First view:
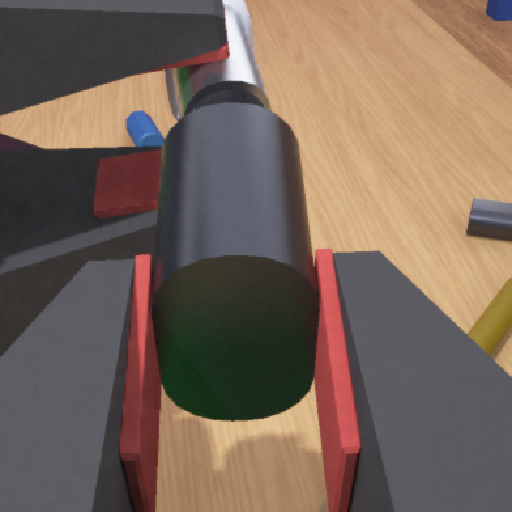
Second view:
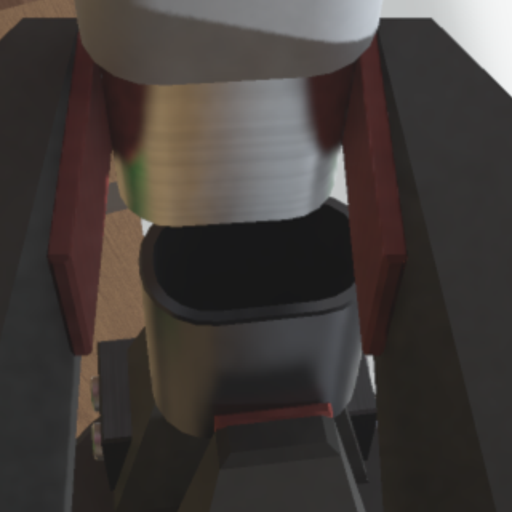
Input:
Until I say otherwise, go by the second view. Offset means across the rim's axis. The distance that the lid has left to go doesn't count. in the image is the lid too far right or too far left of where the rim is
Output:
too far right
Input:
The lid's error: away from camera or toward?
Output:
Toward the camera.
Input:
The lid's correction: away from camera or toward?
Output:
Away from the camera.
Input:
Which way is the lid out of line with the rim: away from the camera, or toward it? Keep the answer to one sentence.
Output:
It is out of line toward the camera.
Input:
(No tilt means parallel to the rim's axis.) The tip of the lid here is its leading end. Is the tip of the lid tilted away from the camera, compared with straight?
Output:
Yes
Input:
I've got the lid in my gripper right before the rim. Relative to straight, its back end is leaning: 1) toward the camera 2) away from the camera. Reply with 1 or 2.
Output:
1
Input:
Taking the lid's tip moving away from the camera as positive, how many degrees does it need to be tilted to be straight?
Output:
-7°
